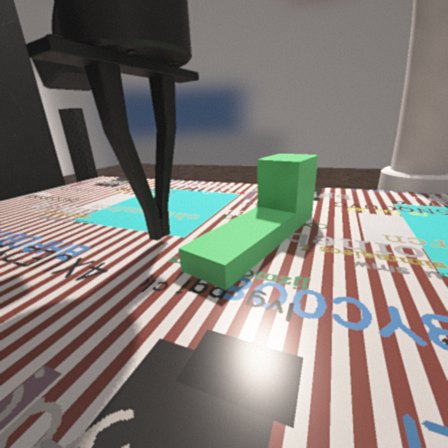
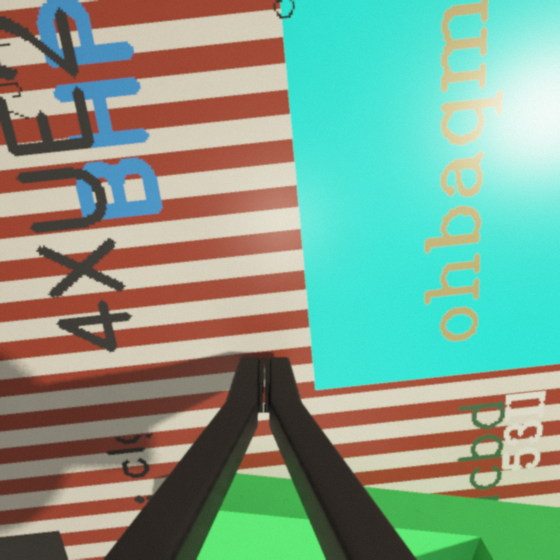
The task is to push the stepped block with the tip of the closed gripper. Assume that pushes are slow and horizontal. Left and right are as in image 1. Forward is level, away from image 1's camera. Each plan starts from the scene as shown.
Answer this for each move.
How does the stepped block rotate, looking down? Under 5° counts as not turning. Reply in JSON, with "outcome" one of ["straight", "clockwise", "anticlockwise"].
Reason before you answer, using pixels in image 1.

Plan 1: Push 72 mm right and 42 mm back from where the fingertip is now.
Center of mass: (272, 206)
Path: (160, 236) to (254, 258)
Looking along the push, its line passes 63 mm right of the center of mass.
Pushing on the right turns it counterclockwise.
Answer: {"outcome": "anticlockwise"}

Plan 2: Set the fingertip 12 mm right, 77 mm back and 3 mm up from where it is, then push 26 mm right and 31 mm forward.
Center of mass: (272, 206)
Path: (146, 292) to (202, 260)
The line of the push goes through the center of mass.
That leaves almost no lever to turn it.
Answer: {"outcome": "straight"}

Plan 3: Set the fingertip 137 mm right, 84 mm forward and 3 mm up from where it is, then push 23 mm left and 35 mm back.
Center of mass: (272, 206)
Path: (300, 197) to (287, 208)
The line of the push goes through the center of mass.
That leaves almost no lever to turn it.
Answer: {"outcome": "straight"}

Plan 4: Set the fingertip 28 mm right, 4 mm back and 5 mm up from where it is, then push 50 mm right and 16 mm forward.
Center of mass: (272, 206)
Path: (193, 230) to (255, 221)
Looking along the push, its line passes 1 mm right of the center of mass.
The fingertip meets that side 55° from head-on, so it slides along it, and the force ends up right of the center of mass.
That turns it counterclockwise.
Answer: {"outcome": "anticlockwise"}

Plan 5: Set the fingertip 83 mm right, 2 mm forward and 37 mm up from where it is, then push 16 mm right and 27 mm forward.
Center of mass: (272, 206)
Path: (264, 185) to (278, 177)
The line of the push goes through the center of mass.
That leaves almost no lever to turn it.
Answer: {"outcome": "straight"}

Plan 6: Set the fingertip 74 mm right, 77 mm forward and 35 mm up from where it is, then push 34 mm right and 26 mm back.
Center of mass: (272, 206)
Path: (244, 171) to (282, 174)
Looking along the push, its line passes 35 mm left of the center of mass.
Pushing on the left turns it clockwise.
Answer: {"outcome": "clockwise"}
